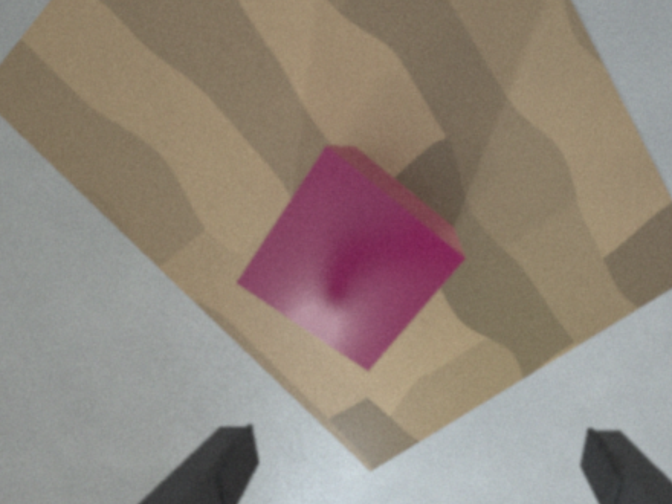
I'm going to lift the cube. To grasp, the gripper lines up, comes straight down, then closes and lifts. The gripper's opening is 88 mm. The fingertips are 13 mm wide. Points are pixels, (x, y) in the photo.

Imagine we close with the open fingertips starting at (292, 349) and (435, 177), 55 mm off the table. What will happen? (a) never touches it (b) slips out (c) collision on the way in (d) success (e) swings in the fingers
d
